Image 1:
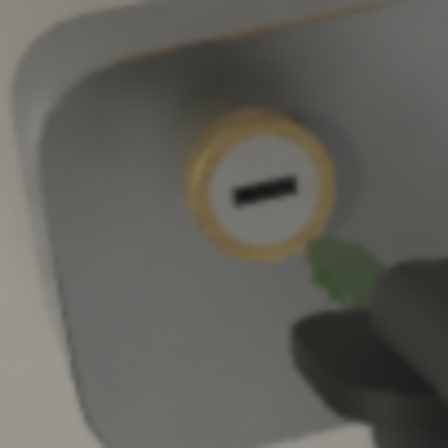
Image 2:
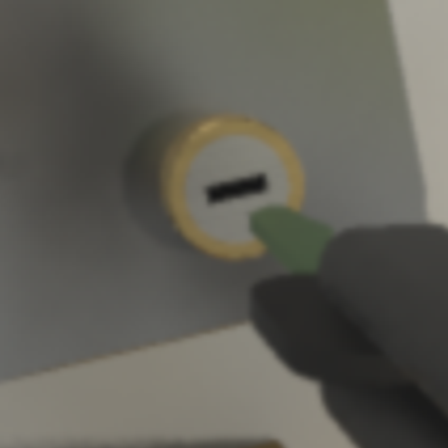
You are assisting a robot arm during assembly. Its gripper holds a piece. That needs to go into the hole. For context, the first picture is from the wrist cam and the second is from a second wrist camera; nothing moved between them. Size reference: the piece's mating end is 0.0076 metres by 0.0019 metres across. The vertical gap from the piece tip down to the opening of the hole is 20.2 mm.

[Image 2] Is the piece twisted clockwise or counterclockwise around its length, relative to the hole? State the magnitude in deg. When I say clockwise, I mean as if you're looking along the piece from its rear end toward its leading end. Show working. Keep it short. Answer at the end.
Across its leading end, its midline runs from [273, 205] to [273, 221]
Matched to the hole, that would run from [272, 205] to [275, 221]
So it's rolled about 10° clockwise
=> clockwise, 10 degrees
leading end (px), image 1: [317, 246]
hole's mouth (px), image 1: [265, 190]
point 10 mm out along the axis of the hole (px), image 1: [287, 215]
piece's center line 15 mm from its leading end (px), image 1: [358, 283]
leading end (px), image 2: [273, 213]
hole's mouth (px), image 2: [237, 188]
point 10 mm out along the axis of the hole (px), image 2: [256, 202]
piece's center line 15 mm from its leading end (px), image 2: [312, 248]
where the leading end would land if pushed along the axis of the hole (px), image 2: [232, 185]
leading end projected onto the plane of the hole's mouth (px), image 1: [269, 194]
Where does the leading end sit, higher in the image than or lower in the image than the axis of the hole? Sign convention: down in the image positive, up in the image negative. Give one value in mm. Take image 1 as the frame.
0.5
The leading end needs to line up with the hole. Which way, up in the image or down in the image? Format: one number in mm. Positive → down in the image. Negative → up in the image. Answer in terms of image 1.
-0.5
